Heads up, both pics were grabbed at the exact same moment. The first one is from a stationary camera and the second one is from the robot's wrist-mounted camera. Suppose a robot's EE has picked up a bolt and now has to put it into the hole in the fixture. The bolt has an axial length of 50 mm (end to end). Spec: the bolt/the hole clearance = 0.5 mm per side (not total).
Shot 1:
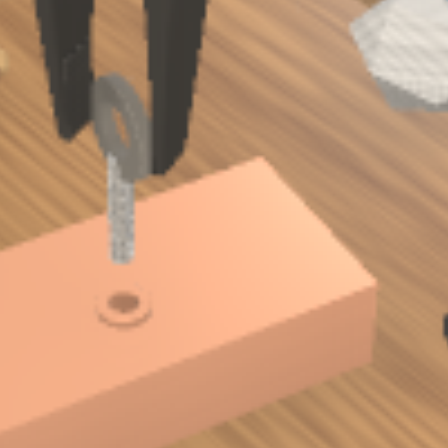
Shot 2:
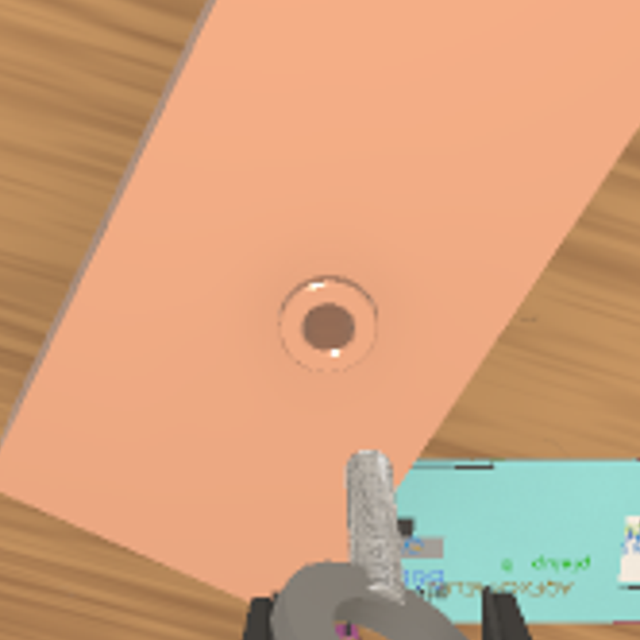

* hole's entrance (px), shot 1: (123, 301)
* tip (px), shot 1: (121, 256)
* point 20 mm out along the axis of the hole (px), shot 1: (123, 238)
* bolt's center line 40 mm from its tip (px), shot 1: (121, 120)
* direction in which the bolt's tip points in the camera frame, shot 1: [0.00, 0.80, 0.60]
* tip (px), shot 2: (368, 469)
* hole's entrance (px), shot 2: (328, 329)
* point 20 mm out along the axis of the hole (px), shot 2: (330, 398)
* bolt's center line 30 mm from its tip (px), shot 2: (379, 611)
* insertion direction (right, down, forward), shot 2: [0.06, -0.51, 0.86]
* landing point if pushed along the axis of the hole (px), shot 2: (362, 383)
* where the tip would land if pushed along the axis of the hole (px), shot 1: (121, 329)
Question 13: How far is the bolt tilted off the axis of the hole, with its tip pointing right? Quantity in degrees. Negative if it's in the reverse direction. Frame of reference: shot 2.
0
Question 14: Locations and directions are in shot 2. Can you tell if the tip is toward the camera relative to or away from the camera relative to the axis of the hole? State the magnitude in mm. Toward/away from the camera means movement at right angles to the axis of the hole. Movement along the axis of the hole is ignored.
away, 8.6 mm
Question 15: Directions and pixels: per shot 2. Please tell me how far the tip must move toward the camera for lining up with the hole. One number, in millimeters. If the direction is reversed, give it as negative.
8.6
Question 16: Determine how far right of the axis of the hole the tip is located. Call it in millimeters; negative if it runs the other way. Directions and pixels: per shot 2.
4.3
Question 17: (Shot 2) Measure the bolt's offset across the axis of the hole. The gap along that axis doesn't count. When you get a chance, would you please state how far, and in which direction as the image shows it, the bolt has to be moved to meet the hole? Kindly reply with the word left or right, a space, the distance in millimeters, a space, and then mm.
left 4.3 mm
